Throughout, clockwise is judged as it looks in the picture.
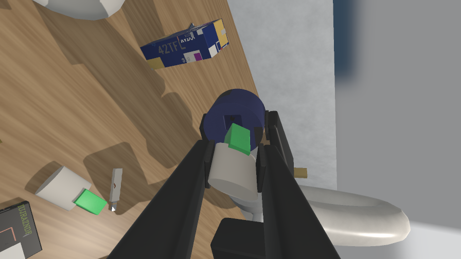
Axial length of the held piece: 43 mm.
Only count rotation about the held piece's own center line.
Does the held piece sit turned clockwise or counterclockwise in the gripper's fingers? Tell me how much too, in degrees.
Clockwise, 23°
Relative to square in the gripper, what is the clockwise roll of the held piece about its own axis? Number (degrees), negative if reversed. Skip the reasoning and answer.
23
